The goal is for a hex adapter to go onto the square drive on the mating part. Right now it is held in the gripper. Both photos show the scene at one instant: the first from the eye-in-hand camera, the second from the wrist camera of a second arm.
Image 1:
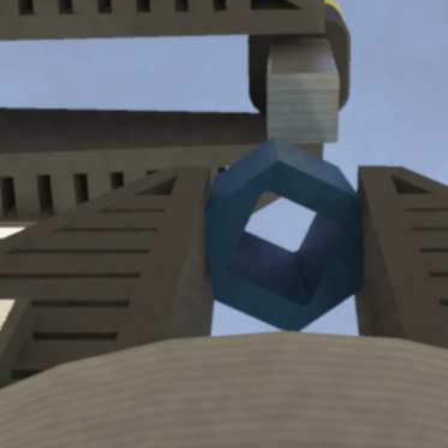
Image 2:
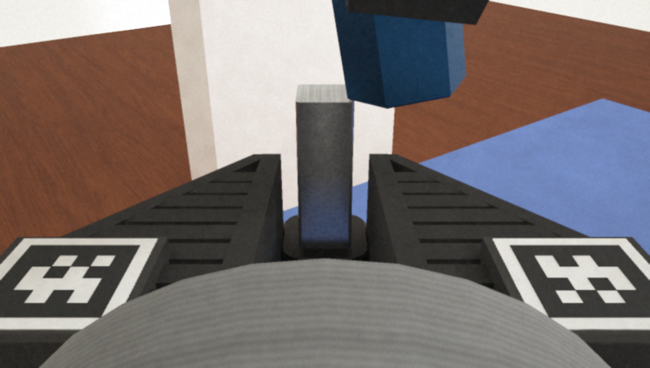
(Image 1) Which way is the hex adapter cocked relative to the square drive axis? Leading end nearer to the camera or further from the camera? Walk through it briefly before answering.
If it were straight, the hex adapter would be seen about 20° from end-on
It's seen about 11° from end-on
Its rear end leans 20 - 11 = 9° nearer to the camera, so its leading end points further from the camera
Final answer: Further
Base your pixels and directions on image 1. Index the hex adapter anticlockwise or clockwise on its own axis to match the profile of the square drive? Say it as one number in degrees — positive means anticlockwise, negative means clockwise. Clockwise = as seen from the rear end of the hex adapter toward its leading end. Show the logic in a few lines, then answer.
Across its leading end, its midline runs from [218, 178] to [338, 234]
Matched to the square drive, that would run from [212, 207] to [345, 205]
So it's rolled about 26° clockwise
Final answer: 26
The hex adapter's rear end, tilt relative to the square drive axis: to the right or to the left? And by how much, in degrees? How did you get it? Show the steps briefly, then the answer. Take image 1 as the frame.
Leading end at [279, 206]
20 mm back along its center line: [284, 238]
If it were straight, that would be at [278, 267]
The difference has a component of 6.8 px to the right
At about 8.77 px/mm, that's 6.8 / 8.77 = 0.8 mm
Its rear end leans asin(0.8 / 20) = 2° that way, so its leading end points to the left
Final answer: Right, 2°
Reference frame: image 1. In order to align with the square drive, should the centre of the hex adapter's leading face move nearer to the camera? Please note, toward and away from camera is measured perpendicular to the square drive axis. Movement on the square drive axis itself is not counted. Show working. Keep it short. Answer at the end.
Image 1: leading end at [279, 206], square drive at [302, 109]
Image 2: leading end at [406, 88], square drive at [325, 92]
Let g be the gap along the axis, d the offset away from image 1's camera, and s the offset to the right in image 1
s ≈ -3.6 mm
In image 1 it looks 12.8 mm out along the axis: 0.24 g + 0.97 d + 0.06 s = 12.8
In image 2 it looks 0.6 mm out along the axis: 0.95 g + 0.01 d + 0.31 s = 0.6
Solving: g = 1.7 mm, d = 13.0 mm
Final answer: Yes
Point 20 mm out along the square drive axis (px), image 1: [306, 152]
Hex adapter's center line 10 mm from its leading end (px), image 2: [399, 25]
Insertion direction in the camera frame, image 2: [0.00, 0.89, 0.46]
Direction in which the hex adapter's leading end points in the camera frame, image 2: [0.17, 0.89, 0.42]
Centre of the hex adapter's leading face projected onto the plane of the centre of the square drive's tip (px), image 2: [406, 99]
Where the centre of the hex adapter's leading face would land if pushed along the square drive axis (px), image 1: [279, 202]
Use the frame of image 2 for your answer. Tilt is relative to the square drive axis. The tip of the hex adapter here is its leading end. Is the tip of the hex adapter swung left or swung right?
It's swung right.
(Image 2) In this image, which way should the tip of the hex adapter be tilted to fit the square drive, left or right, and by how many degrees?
Left, 10 degrees
